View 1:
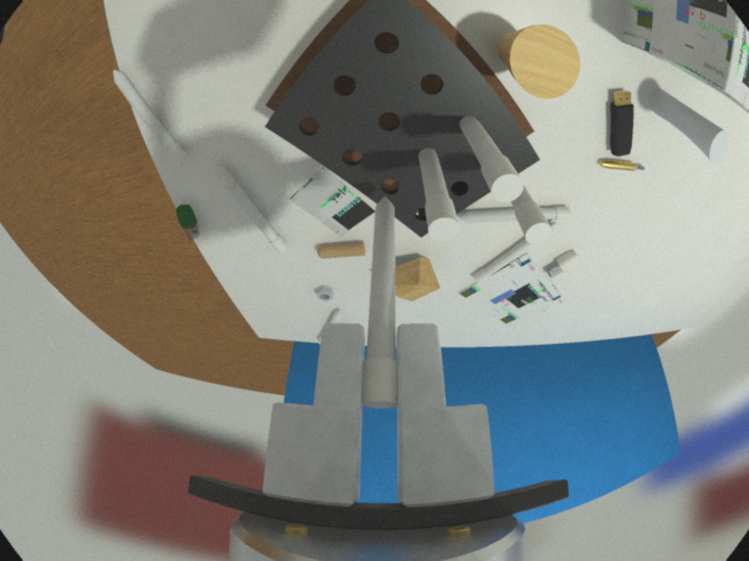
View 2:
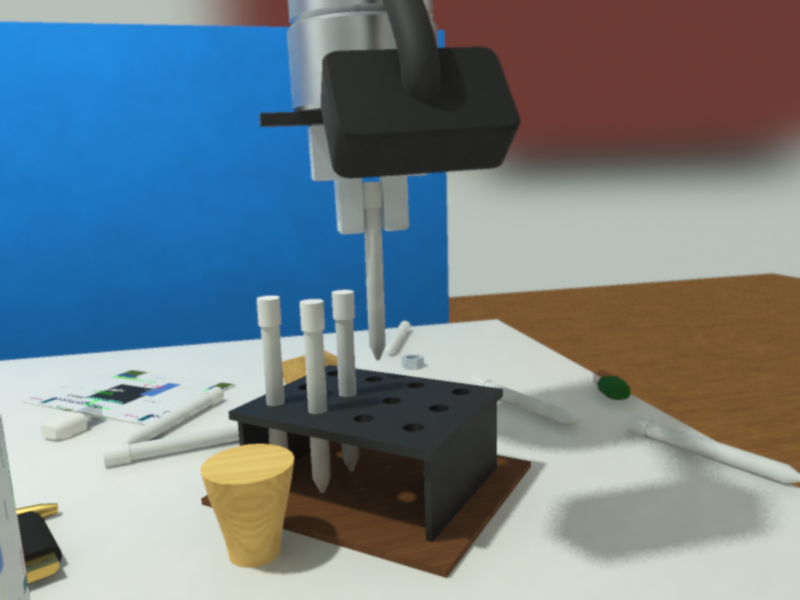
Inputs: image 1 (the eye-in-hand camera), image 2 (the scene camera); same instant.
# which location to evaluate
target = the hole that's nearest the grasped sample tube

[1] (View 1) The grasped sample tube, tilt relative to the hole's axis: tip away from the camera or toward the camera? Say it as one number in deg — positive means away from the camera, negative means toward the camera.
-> 0

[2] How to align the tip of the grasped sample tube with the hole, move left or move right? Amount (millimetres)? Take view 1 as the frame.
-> 2.7 mm right

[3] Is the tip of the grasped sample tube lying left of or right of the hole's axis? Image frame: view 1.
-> Left

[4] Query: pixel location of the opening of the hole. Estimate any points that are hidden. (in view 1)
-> (390, 187)

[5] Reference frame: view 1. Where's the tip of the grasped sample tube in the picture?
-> (385, 198)

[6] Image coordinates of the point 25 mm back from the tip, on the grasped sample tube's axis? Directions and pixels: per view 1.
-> (384, 233)

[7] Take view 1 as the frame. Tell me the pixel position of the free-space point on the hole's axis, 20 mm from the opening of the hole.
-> (390, 211)

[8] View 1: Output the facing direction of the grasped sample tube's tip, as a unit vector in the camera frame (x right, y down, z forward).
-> [0.04, -0.80, 0.60]

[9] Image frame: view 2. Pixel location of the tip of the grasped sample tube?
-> (378, 359)

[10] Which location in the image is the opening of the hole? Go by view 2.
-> (373, 379)

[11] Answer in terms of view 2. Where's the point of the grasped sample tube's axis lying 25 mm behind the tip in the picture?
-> (376, 314)

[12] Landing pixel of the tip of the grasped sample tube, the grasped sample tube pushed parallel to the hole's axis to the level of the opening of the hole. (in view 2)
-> (378, 378)

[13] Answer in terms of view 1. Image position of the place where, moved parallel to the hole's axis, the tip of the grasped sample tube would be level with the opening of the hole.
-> (385, 186)

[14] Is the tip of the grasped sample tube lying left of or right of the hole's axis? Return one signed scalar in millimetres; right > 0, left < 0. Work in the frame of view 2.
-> 2.7

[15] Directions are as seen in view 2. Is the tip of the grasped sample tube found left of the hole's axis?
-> No
